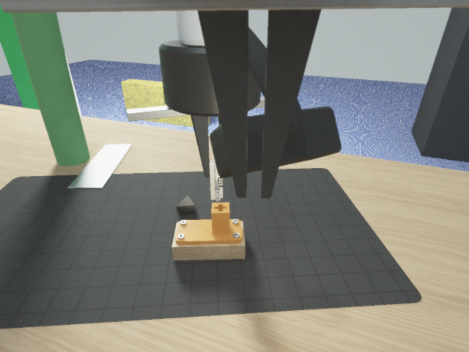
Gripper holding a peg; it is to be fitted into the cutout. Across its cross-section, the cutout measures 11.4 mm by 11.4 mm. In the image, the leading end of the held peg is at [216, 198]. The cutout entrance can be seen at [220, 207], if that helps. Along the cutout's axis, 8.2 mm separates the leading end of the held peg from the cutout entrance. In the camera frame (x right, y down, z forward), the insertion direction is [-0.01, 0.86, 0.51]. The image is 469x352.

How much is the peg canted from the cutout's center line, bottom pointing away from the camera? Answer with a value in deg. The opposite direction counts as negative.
1

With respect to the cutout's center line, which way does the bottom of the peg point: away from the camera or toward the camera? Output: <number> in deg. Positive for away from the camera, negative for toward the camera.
1

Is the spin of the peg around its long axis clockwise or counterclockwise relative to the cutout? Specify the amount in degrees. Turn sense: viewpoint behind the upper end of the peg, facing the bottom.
Hard to tell from this view: probably between 9 degrees counterclockwise and 43 degrees counterclockwise. A closer look or another angle would help.

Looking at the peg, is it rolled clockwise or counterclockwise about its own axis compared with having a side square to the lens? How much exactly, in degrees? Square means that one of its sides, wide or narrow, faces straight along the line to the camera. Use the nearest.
Unclear from this view: probably between 5 degrees counterclockwise and 39 degrees counterclockwise. I'd look again from closer, or from another side.

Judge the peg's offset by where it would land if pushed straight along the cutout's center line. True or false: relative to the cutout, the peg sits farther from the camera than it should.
True

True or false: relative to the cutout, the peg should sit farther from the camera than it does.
False
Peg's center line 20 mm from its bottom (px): [215, 179]
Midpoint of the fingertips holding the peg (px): [214, 174]
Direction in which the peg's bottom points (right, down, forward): [0.00, 0.85, 0.53]
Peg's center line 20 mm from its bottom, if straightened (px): [215, 179]
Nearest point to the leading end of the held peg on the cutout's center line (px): [220, 200]
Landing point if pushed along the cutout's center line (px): [216, 205]
